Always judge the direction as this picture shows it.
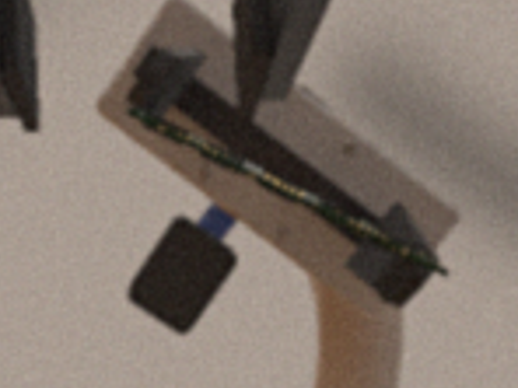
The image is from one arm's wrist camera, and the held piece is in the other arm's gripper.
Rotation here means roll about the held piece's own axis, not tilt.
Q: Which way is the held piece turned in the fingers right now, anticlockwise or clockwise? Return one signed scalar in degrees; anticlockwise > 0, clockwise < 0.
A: +10

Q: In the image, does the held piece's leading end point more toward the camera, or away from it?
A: Toward
